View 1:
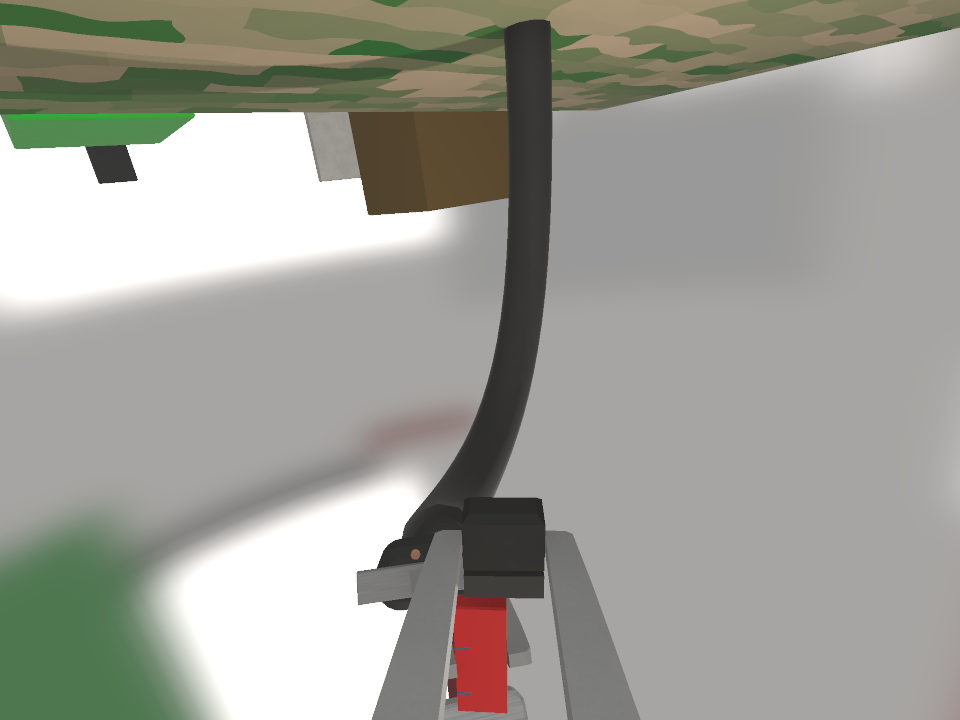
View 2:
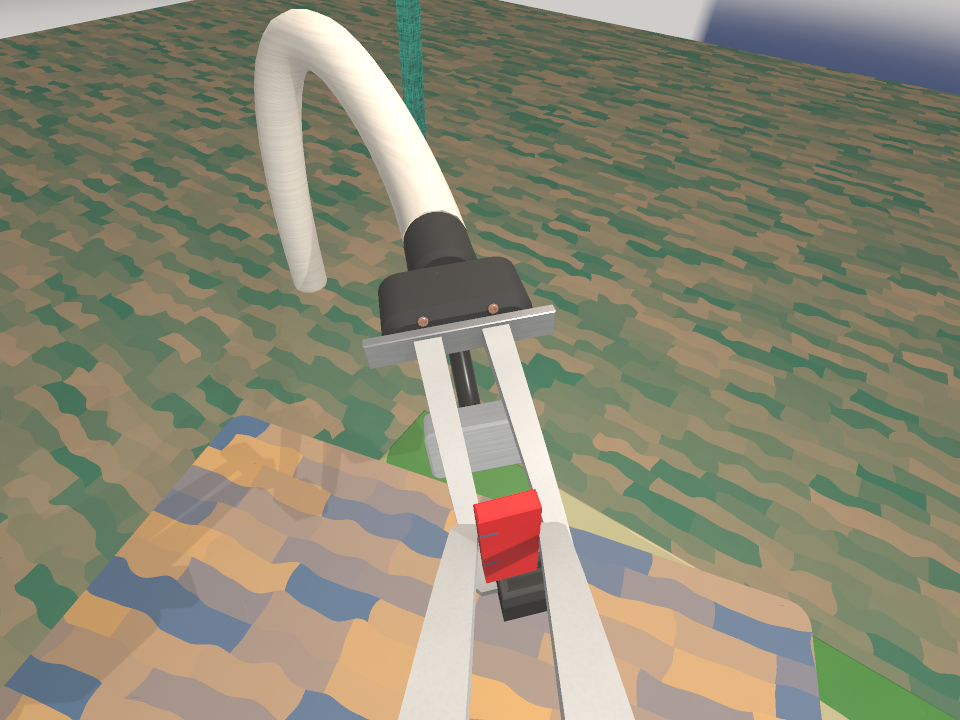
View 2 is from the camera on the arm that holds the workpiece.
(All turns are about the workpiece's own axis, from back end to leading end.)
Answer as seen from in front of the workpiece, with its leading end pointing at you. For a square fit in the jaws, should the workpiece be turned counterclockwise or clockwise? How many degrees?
Counterclockwise, 14°
